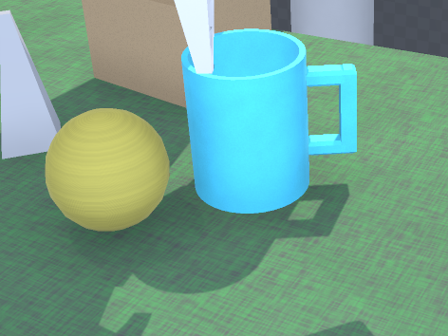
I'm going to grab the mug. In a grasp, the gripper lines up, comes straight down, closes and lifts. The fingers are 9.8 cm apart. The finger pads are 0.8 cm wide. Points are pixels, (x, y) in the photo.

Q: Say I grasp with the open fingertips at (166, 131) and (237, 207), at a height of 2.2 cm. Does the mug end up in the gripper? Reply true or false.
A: false
